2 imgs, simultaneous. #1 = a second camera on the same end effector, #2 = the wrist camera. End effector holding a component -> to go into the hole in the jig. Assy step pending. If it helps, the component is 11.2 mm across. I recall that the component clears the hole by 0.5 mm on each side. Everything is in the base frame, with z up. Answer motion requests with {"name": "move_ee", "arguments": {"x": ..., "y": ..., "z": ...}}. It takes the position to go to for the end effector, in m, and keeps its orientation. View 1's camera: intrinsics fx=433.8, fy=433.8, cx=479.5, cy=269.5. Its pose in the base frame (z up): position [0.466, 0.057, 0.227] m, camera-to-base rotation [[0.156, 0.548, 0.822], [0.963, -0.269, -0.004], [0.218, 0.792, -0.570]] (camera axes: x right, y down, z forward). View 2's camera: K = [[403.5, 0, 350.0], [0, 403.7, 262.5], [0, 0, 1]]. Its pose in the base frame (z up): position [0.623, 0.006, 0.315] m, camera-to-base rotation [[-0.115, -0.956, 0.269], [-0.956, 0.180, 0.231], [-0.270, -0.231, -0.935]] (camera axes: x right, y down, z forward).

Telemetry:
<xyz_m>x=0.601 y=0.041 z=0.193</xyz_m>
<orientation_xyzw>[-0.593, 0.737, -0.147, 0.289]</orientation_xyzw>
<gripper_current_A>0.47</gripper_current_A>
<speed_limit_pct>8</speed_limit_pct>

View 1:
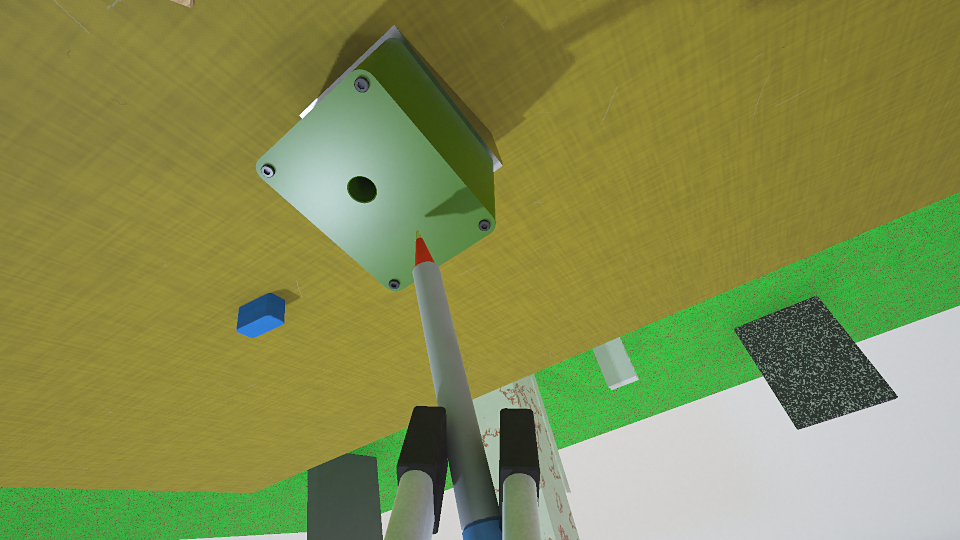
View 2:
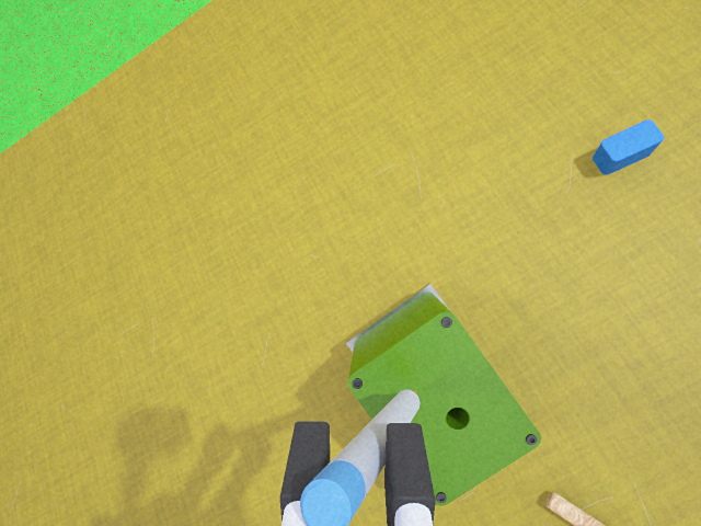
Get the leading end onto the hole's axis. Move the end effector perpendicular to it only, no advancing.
{"name": "move_ee", "arguments": {"x": 0.582, "y": 0.022, "z": 0.183}}
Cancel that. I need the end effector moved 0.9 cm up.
{"name": "move_ee", "arguments": {"x": 0.601, "y": 0.041, "z": 0.202}}
